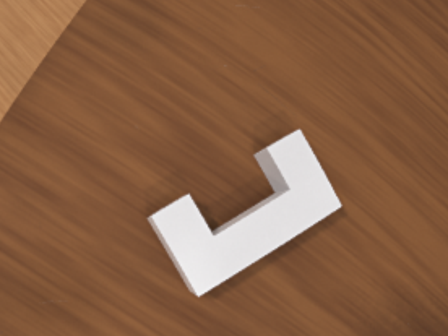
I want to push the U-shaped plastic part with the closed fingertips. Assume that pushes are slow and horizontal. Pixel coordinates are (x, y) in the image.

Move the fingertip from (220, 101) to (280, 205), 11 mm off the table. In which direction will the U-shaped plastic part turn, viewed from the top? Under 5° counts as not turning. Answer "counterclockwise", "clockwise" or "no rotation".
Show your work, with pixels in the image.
In the image, it goes mostly down.
The center of mass is at (249, 218).
The push's line passes right of the center of mass.
Pushing down, right of the center of mass, turns it clockwise.
Answer: clockwise
